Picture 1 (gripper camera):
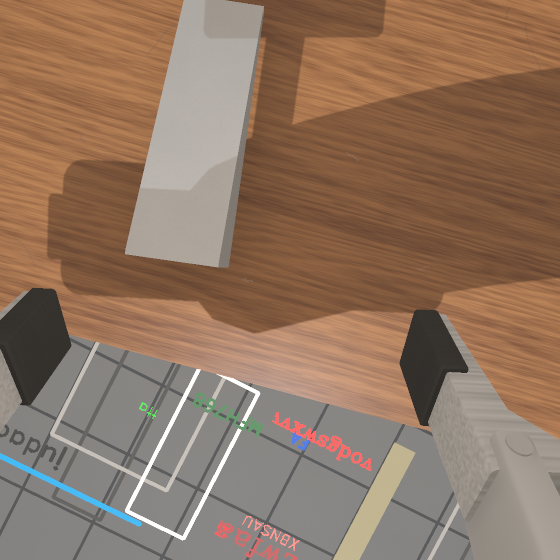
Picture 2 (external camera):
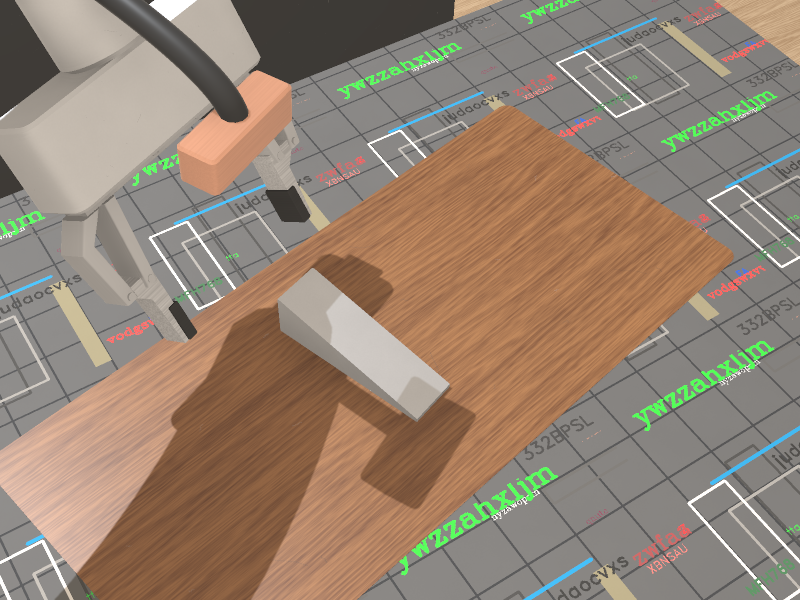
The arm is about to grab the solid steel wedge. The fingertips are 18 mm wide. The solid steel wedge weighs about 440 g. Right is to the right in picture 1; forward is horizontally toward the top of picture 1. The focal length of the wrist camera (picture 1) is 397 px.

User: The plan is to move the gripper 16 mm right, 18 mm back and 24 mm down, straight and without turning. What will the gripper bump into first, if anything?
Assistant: Nothing

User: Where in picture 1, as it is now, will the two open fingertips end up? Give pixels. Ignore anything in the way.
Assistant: (148, 360) and (428, 375)

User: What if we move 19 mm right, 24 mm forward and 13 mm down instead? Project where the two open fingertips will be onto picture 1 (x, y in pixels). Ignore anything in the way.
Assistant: (145, 236) and (451, 254)

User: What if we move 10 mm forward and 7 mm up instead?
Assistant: (49, 286) and (415, 306)
